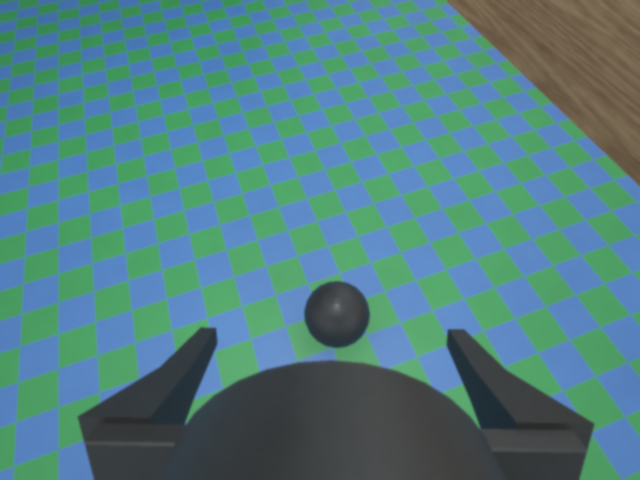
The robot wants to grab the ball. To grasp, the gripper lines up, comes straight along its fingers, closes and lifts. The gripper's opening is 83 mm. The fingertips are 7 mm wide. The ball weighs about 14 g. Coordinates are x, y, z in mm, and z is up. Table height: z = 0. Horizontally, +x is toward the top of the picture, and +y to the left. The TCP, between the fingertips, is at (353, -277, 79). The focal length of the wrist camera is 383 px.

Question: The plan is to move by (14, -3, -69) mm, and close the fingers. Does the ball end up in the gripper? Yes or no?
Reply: No
